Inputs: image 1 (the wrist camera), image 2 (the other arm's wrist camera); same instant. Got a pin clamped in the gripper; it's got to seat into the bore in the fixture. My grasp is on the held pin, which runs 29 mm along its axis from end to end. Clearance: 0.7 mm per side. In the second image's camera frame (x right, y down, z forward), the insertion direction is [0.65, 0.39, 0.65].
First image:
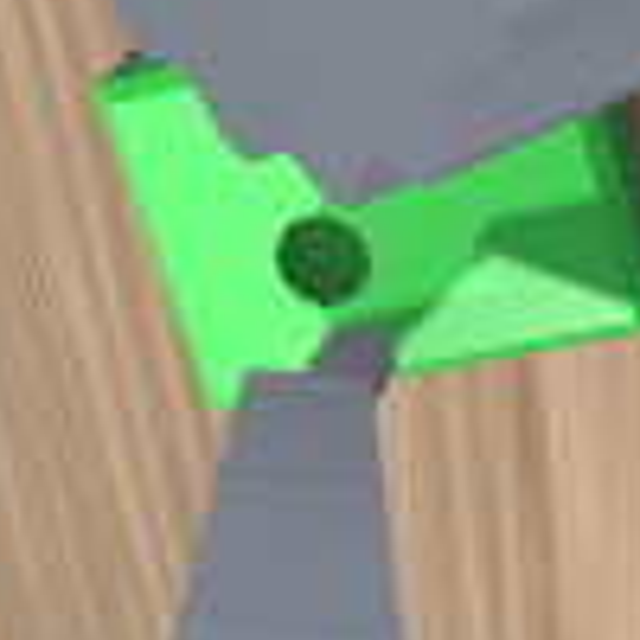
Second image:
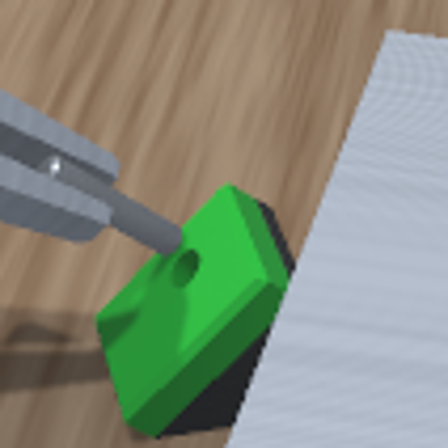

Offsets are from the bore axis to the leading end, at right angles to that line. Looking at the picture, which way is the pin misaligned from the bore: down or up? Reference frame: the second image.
Up
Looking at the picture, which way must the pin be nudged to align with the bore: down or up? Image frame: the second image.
Down
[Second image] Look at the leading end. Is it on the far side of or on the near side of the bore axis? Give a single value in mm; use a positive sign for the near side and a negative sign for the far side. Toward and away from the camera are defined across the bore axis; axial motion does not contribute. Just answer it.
-7.3
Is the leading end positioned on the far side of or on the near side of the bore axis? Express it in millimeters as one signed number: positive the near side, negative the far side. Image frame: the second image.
-7.3
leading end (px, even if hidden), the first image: (359, 355)
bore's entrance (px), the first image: (322, 260)
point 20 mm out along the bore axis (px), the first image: (243, 376)
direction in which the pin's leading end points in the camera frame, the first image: [0.26, -0.38, 0.89]
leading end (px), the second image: (173, 242)
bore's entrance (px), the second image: (185, 269)
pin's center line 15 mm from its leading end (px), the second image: (108, 205)
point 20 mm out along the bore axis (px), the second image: (96, 219)
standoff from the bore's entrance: 0.1 mm
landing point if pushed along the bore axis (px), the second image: (173, 242)
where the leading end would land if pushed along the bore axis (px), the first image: (359, 354)
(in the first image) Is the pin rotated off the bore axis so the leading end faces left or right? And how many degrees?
Unclear from this view: somewhere between 21 degrees left and 11 degrees right. A closer look or another angle would help.
